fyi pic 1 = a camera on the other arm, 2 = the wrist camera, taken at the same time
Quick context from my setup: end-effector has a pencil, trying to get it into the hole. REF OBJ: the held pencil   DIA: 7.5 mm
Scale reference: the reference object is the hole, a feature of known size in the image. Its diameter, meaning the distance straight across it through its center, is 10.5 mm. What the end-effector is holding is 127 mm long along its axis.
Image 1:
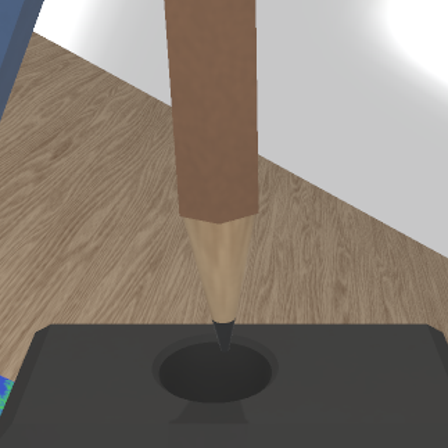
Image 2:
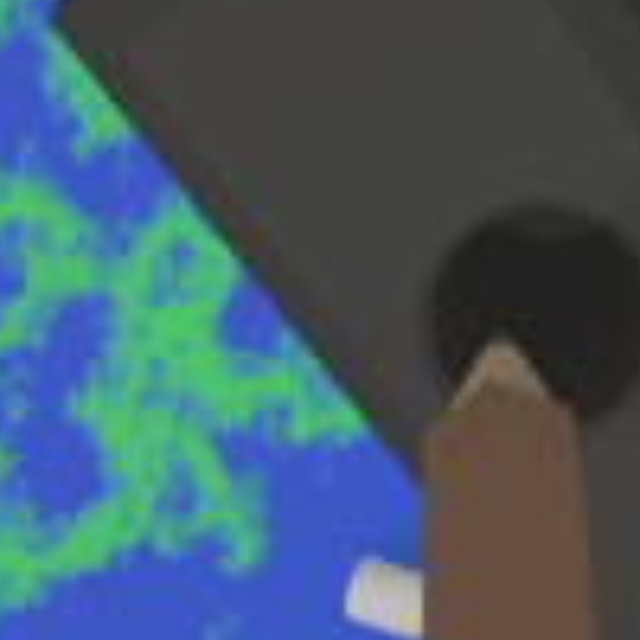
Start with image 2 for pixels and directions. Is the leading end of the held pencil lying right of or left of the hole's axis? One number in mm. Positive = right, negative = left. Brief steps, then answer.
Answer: Leading end at (500, 339), hole at (542, 326)
Gap along the axis ≈ 0.6 mm
Pushed straight in, it lands at (500, 334)
Its miss has a component of 42.0 px left
Scale that way ≈ 21.53 px/mm
Offset = 42.0 / 21.53 = 2.0 mm
Answer: -2.0
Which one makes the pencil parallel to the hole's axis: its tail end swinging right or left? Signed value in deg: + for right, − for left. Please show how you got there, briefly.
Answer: Leading end at (500, 339)
30 mm back along its center line: (509, 613)
If it were straight, that would be at (485, 607)
The difference has a component of 24.3 px right
At about 24.98 px/mm, that's 24.3 / 24.98 = 1.0 mm
Its tail end leans asin(1.0 / 30) = 2° that way, so its leading end points left
Answer: -2
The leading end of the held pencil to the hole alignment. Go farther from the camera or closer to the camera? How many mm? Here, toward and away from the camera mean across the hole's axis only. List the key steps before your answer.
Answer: Image 2: leading end at (500, 339), hole at (542, 326)
Image 1: leading end at (224, 349), hole at (215, 365)
Let g be the gap along the axis, d the offset away from image 2's camera, and s the offset to the right in image 2
s ≈ -2.0 mm
In image 2 it looks 0.6 mm out along the axis: 0.34 g + 0.94 d + 0.02 s = 0.6
In image 1 it looks 1.5 mm out along the axis: 0.84 g + 0.36 d - 0.41 s = 1.5
Solving: g = 0.6 mm, d = 0.5 mm
Answer: closer, 0.5 mm
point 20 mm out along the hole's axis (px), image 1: (211, 154)
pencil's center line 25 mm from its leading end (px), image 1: (213, 77)
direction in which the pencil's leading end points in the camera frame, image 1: [0.03, 0.84, 0.55]
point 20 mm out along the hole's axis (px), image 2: (537, 494)
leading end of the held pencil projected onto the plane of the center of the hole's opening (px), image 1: (225, 355)
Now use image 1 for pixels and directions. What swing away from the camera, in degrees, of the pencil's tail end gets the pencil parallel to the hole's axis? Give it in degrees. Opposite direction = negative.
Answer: 1
